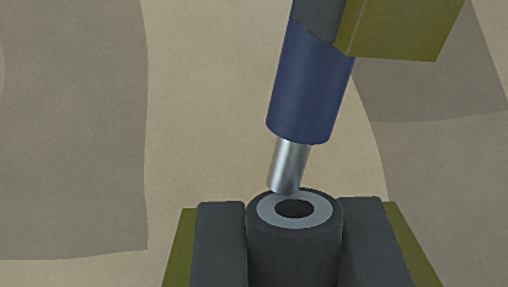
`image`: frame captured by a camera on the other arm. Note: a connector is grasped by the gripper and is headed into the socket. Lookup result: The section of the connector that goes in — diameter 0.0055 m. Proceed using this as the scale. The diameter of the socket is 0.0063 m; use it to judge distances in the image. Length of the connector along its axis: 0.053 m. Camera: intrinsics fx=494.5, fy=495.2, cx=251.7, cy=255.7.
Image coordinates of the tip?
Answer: x=281, y=189

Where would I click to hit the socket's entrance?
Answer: x=294, y=208

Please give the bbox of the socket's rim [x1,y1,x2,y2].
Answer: [274, 198, 314, 218]

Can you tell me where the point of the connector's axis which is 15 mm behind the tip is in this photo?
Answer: x=304, y=102

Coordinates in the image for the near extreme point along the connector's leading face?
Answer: x=280, y=195

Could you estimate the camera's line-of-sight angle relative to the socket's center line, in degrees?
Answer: 60.0

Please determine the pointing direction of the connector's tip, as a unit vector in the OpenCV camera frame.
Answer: [-0.19, 0.75, 0.63]

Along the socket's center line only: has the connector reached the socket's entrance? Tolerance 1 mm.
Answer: Yes

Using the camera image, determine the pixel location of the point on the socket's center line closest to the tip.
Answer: x=294, y=205

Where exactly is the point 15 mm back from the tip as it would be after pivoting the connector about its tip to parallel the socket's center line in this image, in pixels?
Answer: x=282, y=97

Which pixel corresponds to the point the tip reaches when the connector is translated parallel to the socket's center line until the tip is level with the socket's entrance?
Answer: x=281, y=192

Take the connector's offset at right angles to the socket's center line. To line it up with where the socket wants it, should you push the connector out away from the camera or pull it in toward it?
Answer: Pull in

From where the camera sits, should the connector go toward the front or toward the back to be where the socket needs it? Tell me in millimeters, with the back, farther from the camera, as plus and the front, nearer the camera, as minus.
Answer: -5.1 mm

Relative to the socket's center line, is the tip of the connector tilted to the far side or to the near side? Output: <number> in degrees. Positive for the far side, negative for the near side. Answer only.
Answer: 4.0

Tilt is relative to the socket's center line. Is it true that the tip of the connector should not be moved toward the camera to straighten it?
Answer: No

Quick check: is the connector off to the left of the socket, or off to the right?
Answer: It's off to the left.

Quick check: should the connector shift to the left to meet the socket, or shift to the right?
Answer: It should shift to the right.
